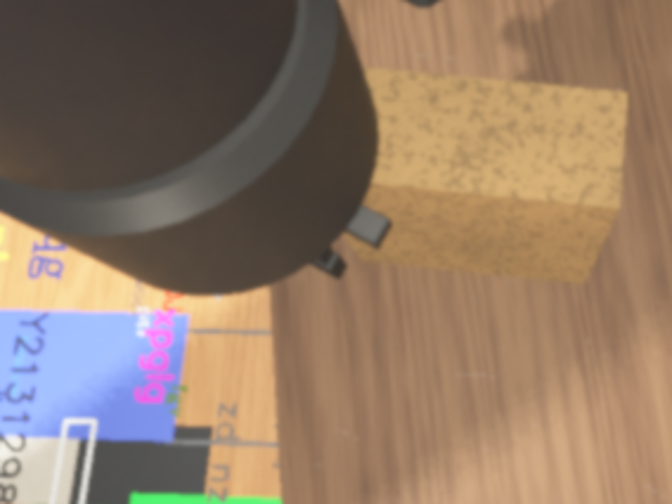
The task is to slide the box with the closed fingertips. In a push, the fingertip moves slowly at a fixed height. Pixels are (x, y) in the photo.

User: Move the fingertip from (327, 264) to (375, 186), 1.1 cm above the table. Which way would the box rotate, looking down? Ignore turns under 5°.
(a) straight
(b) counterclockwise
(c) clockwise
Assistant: c
